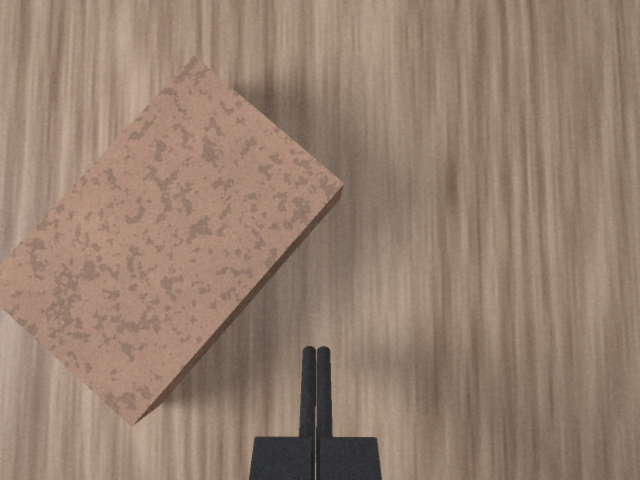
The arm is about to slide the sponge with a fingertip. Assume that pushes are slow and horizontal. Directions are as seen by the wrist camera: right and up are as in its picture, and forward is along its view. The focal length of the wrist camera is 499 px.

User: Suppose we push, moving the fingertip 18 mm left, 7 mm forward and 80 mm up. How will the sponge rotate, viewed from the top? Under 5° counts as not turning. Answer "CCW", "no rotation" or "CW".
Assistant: CCW
